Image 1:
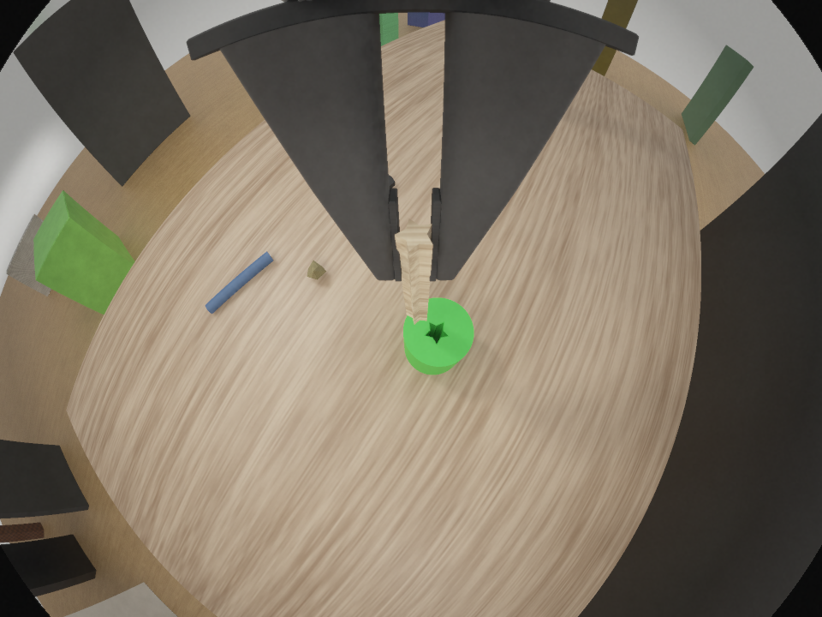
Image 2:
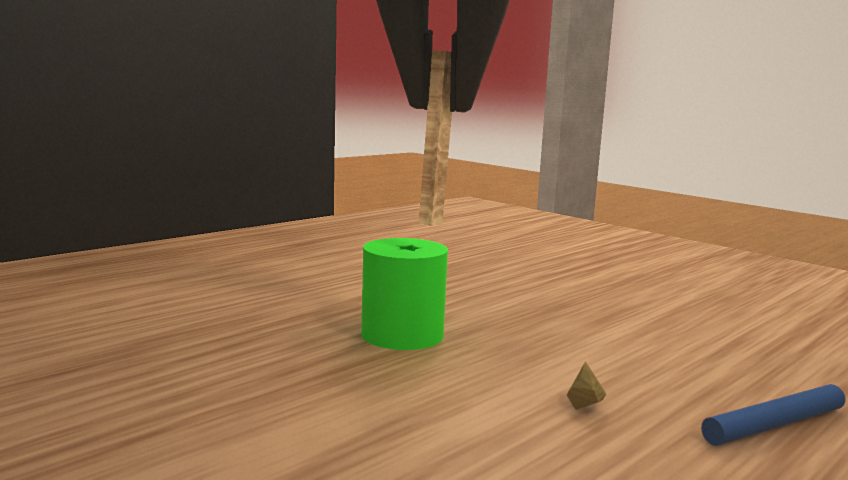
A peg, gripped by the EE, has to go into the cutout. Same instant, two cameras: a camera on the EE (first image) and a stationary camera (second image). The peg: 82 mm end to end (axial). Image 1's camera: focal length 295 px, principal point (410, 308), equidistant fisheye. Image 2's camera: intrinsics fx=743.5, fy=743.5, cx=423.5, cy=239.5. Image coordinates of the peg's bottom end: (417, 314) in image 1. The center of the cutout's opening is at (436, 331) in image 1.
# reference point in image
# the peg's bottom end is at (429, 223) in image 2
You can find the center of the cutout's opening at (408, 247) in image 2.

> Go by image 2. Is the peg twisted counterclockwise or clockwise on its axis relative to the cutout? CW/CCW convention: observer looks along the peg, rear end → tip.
Clockwise
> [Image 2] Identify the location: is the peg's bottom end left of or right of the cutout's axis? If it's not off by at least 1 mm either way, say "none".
Right
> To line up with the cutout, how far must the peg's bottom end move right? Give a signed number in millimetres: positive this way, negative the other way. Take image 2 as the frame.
-10.2
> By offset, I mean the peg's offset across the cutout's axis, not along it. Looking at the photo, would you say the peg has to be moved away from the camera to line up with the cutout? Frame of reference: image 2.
Yes
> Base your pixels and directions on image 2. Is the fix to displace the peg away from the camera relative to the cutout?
Yes
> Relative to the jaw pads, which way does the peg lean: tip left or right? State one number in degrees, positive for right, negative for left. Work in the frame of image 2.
-1
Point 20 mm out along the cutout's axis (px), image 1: (440, 322)
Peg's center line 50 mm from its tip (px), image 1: (416, 278)
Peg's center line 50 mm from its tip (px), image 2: (438, 120)
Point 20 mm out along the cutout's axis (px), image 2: (409, 208)
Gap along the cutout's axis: 14.7 mm
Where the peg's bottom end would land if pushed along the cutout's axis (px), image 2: (428, 252)
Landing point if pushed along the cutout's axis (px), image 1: (417, 322)
